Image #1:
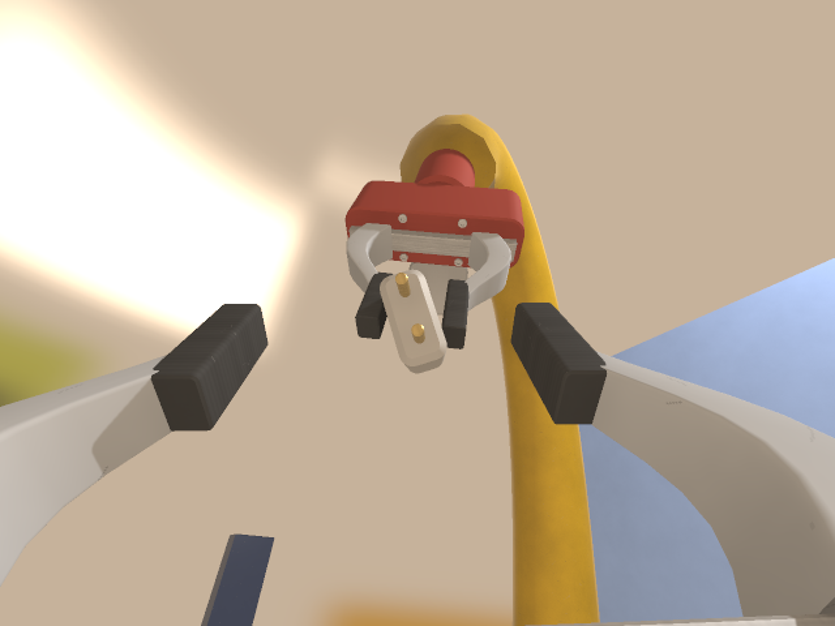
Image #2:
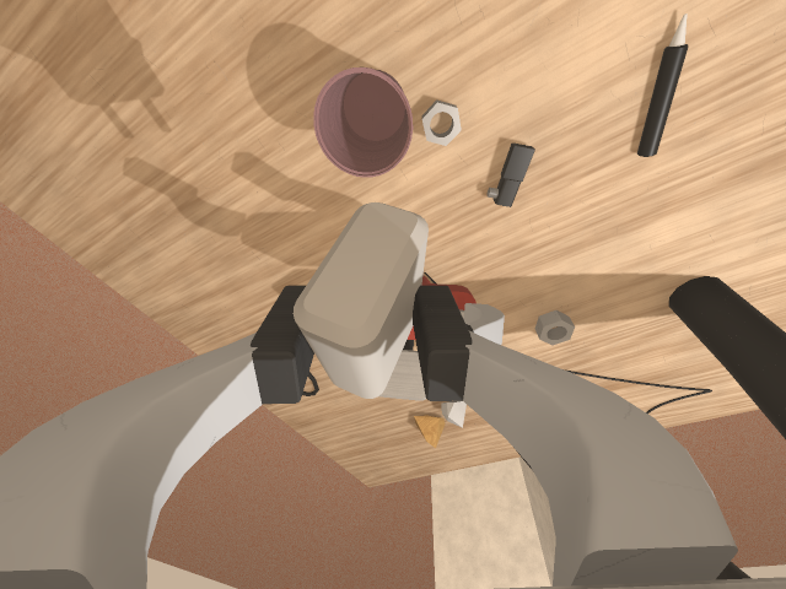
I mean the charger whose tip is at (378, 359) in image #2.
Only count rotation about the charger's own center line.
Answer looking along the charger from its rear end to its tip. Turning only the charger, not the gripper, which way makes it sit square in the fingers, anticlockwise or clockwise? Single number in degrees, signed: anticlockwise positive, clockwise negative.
25
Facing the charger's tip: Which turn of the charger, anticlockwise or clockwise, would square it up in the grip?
Clockwise
